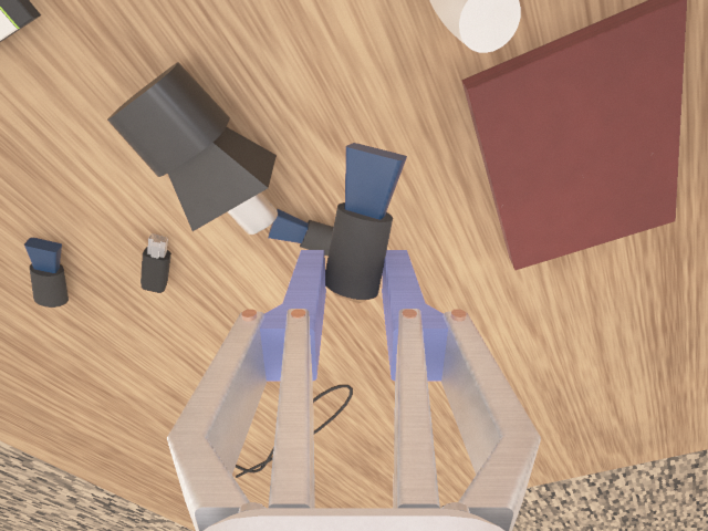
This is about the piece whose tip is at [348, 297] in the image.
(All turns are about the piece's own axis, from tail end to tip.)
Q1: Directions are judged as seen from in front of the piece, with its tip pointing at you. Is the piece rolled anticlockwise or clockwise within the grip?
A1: Anticlockwise
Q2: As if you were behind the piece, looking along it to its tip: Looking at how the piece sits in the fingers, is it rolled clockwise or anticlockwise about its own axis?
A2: Clockwise
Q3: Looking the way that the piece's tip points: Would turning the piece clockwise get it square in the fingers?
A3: No
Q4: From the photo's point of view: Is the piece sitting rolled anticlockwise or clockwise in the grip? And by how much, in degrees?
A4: 20.5° clockwise
